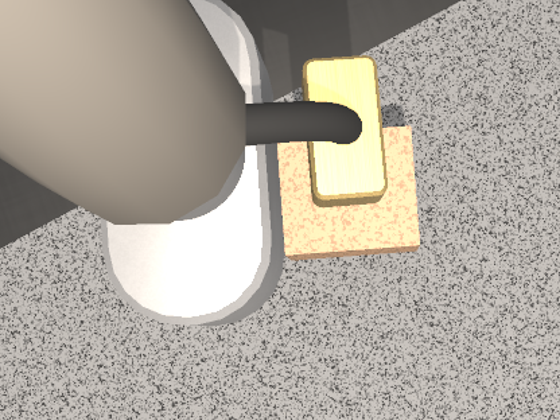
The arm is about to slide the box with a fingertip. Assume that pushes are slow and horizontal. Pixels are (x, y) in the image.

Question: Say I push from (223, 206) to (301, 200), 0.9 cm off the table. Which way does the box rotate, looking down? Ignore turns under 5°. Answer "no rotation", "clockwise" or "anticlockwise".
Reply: no rotation
